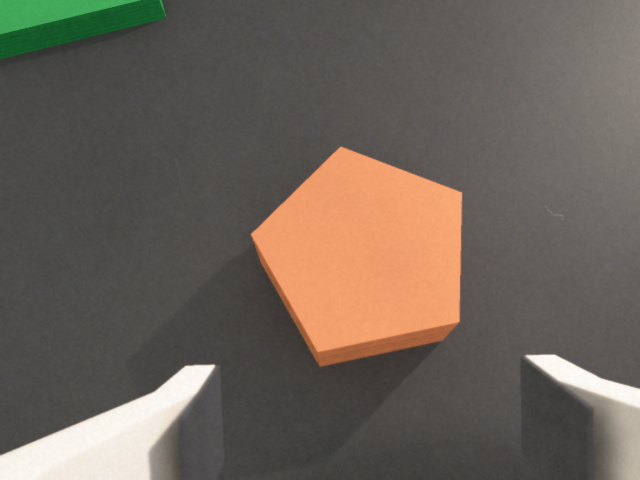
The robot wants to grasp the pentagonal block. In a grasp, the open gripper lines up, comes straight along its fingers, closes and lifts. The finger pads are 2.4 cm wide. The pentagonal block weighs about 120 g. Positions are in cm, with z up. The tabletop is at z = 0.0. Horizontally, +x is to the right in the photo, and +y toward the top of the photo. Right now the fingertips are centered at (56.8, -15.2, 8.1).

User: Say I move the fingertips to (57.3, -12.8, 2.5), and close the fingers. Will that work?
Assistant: Yes.

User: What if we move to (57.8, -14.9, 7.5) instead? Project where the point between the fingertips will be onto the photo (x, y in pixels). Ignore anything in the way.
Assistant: (408, 395)

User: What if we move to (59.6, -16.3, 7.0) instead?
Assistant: (478, 455)

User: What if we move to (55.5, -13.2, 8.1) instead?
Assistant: (318, 325)
